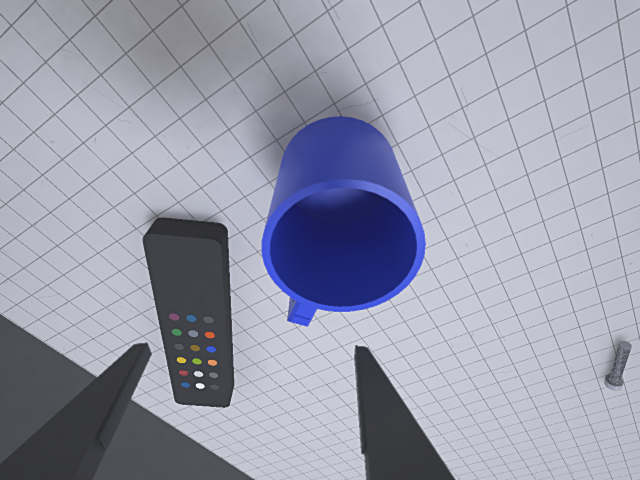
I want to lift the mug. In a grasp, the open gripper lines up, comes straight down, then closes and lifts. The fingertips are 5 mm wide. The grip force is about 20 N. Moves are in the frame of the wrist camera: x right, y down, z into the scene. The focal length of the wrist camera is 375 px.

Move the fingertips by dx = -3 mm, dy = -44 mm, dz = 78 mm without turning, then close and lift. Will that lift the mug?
Yes
